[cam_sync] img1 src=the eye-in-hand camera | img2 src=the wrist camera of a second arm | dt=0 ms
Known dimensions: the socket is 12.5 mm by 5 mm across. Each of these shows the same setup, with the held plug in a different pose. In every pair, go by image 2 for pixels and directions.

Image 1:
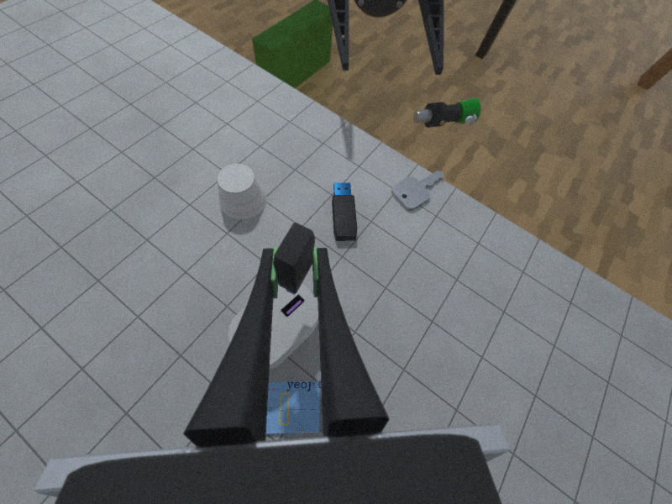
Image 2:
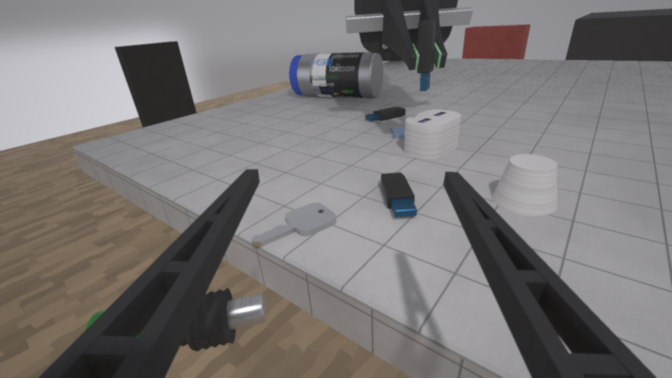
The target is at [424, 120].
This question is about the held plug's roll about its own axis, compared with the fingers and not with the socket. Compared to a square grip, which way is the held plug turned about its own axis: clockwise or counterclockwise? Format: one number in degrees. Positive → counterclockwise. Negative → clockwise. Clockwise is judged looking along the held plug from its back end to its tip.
-28

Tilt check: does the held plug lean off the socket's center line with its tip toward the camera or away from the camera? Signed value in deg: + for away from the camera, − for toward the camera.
-2

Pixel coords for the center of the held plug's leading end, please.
[424, 89]

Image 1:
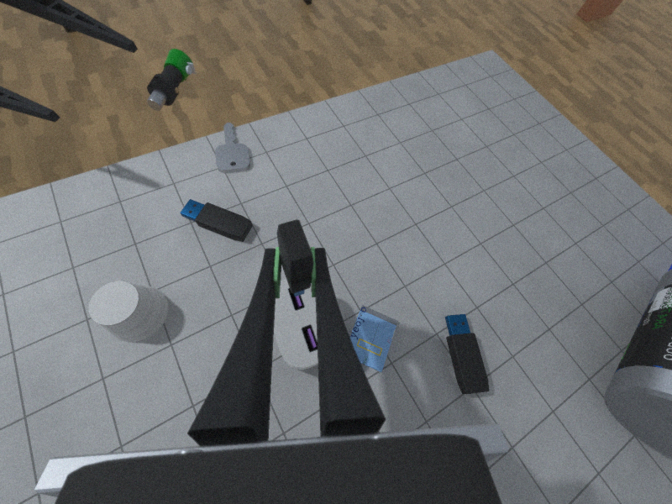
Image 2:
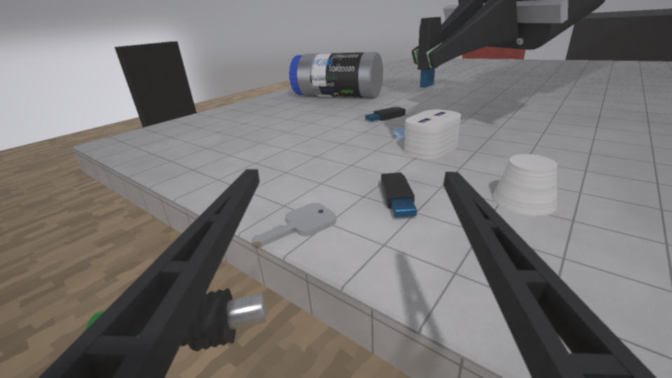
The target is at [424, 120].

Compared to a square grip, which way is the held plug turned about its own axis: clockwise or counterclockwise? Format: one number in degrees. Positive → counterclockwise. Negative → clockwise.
19

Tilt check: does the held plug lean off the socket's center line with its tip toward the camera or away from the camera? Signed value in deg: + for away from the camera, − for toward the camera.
0

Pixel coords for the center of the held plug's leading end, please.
[426, 86]

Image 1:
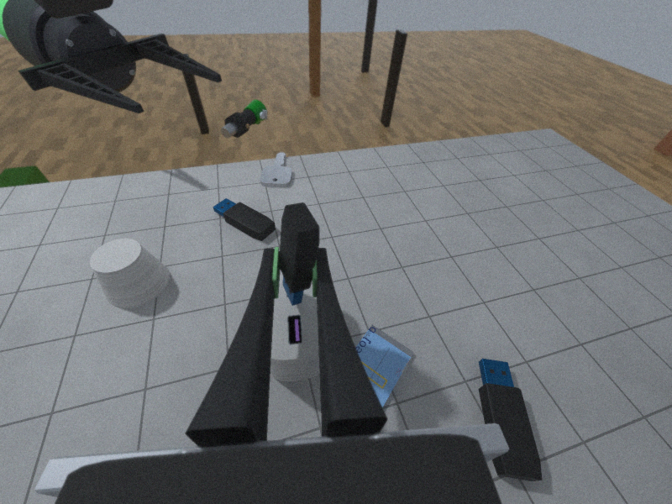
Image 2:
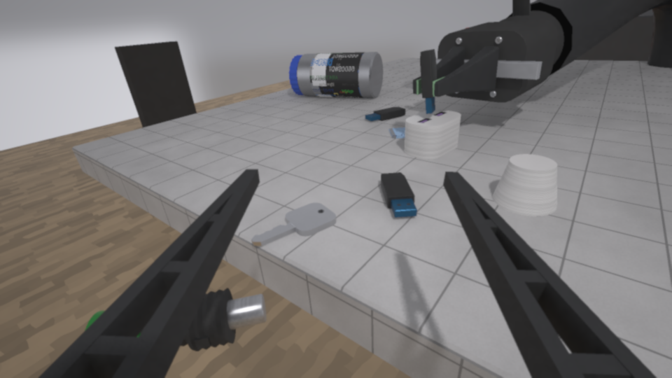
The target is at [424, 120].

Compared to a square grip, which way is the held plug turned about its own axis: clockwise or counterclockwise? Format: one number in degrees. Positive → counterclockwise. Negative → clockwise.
22

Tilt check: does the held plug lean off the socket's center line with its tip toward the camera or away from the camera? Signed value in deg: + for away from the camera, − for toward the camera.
-3

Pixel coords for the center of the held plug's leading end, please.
[430, 112]

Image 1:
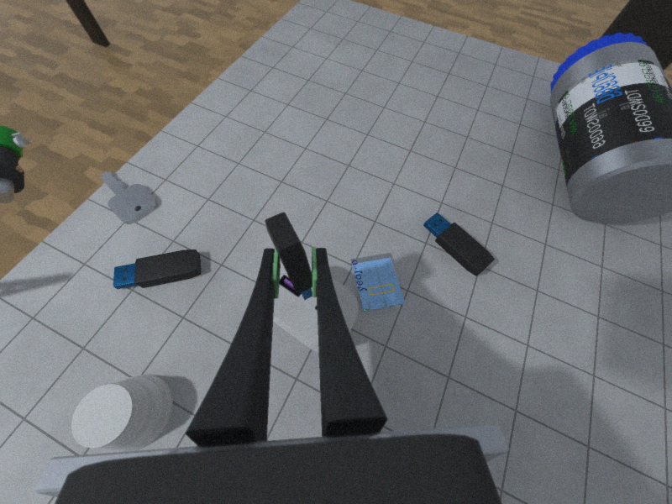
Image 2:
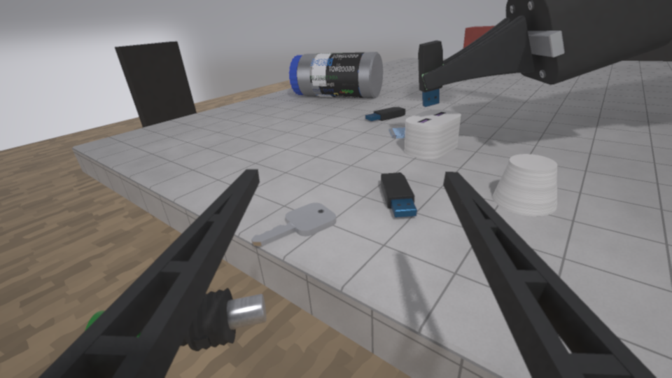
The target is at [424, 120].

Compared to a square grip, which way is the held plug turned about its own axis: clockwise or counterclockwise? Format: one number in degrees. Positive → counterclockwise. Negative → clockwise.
23

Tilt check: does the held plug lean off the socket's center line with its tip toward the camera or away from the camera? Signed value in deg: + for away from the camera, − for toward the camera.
7

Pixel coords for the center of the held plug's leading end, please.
[430, 104]

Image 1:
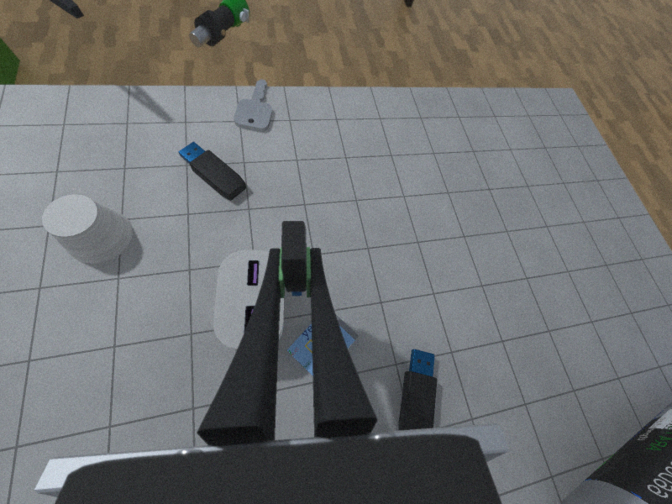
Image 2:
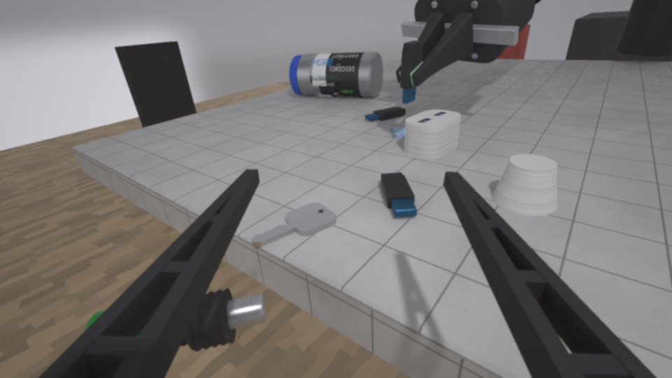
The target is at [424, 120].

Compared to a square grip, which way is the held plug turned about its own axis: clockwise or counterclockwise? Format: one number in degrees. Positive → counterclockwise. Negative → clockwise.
0

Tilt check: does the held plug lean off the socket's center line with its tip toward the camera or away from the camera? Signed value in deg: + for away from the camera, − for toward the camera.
5

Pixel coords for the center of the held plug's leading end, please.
[408, 101]

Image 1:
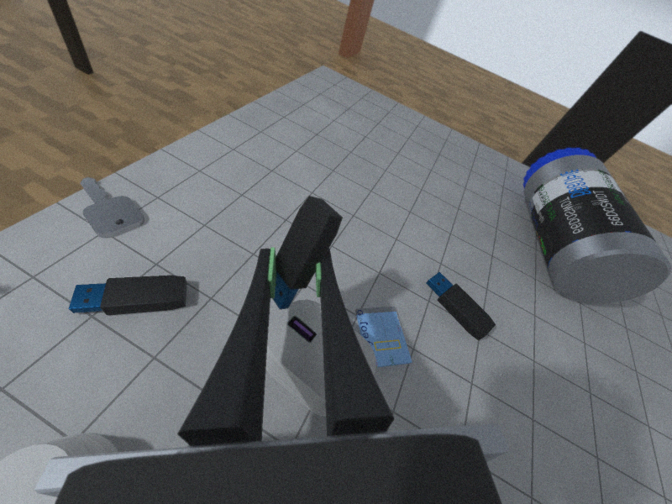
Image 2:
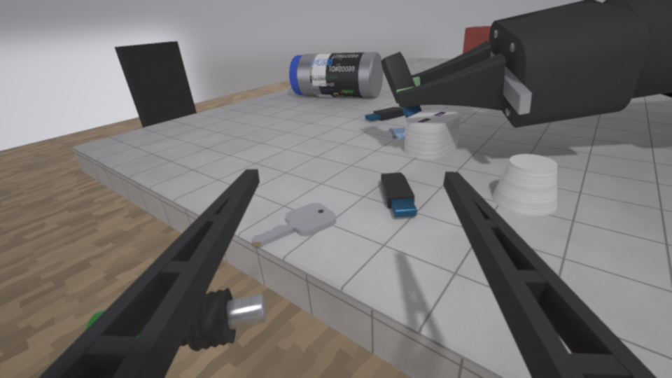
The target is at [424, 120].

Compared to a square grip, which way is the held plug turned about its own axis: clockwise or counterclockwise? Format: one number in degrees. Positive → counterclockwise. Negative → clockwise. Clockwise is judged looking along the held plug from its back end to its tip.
34

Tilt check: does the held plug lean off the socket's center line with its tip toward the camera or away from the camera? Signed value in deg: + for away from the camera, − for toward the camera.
-15

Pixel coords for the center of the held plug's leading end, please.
[414, 114]
